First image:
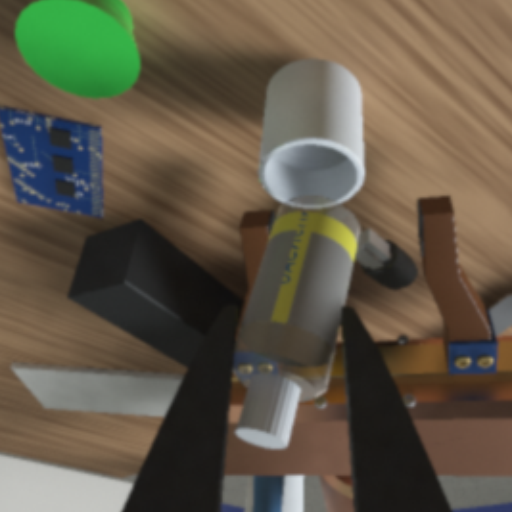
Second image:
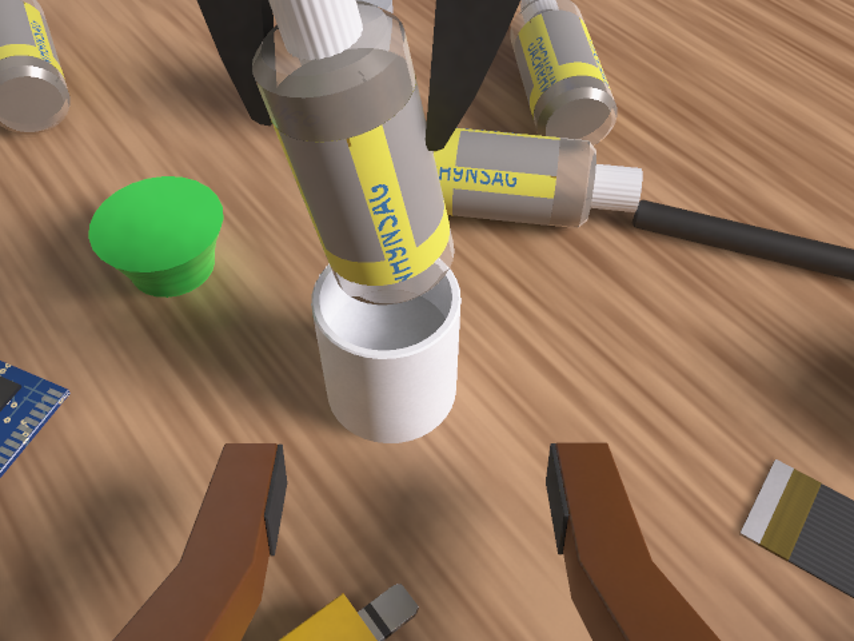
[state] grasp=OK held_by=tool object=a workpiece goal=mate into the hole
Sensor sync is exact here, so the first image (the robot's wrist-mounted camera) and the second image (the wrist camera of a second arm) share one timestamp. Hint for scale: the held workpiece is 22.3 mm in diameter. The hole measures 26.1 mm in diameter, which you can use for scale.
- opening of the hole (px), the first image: (310, 176)
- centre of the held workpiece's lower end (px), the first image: (319, 217)
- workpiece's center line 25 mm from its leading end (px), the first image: (298, 297)
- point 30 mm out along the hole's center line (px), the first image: (307, 268)
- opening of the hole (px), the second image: (386, 296)
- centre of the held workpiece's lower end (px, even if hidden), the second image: (395, 265)
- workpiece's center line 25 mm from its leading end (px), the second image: (362, 159)
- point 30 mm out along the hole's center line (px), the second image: (379, 183)
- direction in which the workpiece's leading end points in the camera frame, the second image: [0.18, 0.62, 0.76]
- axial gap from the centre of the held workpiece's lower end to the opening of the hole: 12.4 mm
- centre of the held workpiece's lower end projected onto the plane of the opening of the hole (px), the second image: (397, 307)
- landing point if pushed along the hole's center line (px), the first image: (320, 182)
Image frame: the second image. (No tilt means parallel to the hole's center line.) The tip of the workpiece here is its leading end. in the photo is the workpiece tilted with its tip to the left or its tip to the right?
right
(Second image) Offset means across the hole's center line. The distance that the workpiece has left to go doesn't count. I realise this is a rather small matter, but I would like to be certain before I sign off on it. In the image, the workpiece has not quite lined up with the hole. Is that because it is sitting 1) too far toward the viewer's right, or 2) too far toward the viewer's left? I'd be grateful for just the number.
1
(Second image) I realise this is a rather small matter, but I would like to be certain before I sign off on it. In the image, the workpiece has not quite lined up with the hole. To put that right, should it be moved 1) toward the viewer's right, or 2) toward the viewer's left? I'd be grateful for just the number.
2
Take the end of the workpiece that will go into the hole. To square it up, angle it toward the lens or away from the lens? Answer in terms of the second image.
Away from the lens
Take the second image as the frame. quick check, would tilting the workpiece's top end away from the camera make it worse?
yes
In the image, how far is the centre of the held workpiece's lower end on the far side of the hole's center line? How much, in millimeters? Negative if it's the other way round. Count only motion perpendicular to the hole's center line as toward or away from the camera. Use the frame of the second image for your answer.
-2.9
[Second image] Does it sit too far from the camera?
No.
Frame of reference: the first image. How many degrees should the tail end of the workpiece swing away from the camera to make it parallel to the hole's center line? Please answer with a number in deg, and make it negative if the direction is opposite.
0.6
